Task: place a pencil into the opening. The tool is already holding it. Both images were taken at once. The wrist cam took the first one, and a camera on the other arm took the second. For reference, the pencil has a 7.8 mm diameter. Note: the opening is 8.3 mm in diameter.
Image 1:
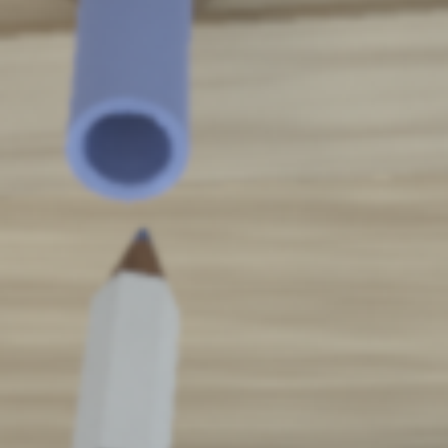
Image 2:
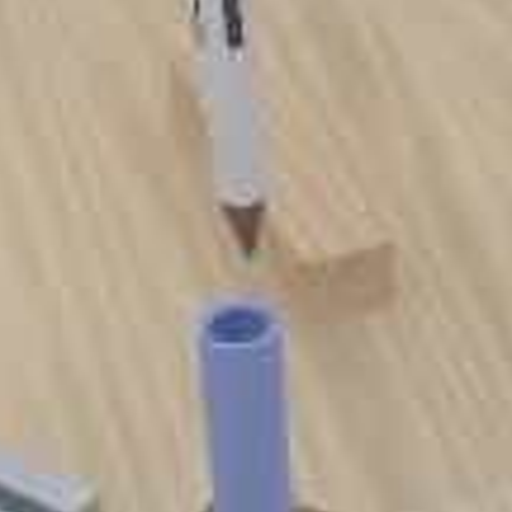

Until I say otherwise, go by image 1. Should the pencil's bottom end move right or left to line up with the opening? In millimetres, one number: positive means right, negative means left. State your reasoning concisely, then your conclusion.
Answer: Leading end at [143, 231], opening at [127, 150]
Gap along the axis ≈ 9.0 mm
Pushed straight in, it lands at [145, 173]
Its miss has a component of 19.3 px right
Scale that way ≈ 10.64 px/mm
Offset = 19.3 / 10.64 = 1.8 mm
Answer: -1.8

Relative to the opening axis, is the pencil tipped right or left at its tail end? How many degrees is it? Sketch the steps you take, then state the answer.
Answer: Leading end at [143, 231]
20 mm back along its center line: [129, 370]
If it were straight, that would be at [137, 376]
The difference has a component of 8.8 px left
At about 11.93 px/mm, that's 8.8 / 11.93 = 0.7 mm
Its tail end leans asin(0.7 / 20) = 2° that way, so its leading end points right
Answer: Left, 2°

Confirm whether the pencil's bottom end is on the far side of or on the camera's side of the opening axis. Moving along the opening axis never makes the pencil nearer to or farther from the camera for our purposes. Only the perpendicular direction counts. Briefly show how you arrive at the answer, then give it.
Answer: Image 1: leading end at [143, 231], opening at [127, 150]
Image 2: leading end at [249, 259], opening at [238, 323]
Let g be the gap along the axis, d the offset away from image 1's camera, and s the offset to the right in image 1
s ≈ 1.8 mm
In image 1 it looks 7.1 mm out along the axis: 0.57 g + 0.82 d - 0.01 s = 7.1
In image 2 it looks 8.6 mm out along the axis: 0.82 g + 0.08 d + 0.57 s = 8.6
Solving: g = 9.0 mm, d = 2.4 mm
Answer: Far side
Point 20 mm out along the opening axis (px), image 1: [120, 284]
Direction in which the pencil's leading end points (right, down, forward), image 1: [0.05, -0.68, 0.73]
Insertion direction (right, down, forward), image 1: [0.02, -0.70, 0.71]
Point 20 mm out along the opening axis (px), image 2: [228, 199]
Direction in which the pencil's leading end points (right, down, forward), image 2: [0.03, 0.79, 0.61]
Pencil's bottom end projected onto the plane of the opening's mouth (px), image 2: [253, 313]

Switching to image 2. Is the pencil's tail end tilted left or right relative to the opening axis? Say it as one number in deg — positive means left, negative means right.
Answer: 1

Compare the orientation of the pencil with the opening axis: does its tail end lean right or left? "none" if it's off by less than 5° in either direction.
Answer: none
